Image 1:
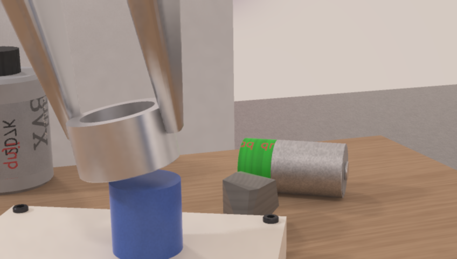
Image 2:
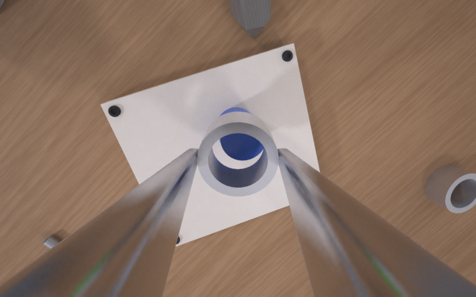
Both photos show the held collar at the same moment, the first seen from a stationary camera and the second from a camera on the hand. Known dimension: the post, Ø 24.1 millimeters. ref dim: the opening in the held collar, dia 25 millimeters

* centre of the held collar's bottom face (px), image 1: (130, 164)
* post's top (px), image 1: (144, 179)
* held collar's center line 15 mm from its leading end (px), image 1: (119, 121)
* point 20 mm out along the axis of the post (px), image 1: (142, 121)
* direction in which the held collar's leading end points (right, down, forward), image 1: [0.20, 0.95, 0.23]
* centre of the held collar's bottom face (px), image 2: (238, 145)
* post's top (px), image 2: (244, 138)
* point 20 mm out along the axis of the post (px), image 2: (253, 150)
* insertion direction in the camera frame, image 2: [-0.17, -0.30, 0.94]
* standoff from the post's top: 5.3 mm
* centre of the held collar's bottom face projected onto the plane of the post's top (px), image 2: (236, 142)
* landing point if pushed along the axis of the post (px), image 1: (131, 180)
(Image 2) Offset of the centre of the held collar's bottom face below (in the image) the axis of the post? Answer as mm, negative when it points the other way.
+2.2
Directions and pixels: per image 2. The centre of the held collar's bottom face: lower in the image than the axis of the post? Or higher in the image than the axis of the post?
lower
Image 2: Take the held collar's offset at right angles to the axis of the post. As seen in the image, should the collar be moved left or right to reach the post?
Right
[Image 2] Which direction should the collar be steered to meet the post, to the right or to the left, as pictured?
It should be steered to the right.
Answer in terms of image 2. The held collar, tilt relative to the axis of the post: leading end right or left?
right
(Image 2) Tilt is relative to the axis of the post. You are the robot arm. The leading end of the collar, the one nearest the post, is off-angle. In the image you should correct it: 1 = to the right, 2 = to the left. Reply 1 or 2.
2
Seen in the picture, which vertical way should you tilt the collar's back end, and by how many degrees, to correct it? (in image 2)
Up, 4°
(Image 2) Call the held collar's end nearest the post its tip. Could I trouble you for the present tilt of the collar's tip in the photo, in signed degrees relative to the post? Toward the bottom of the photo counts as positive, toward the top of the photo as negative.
-4°
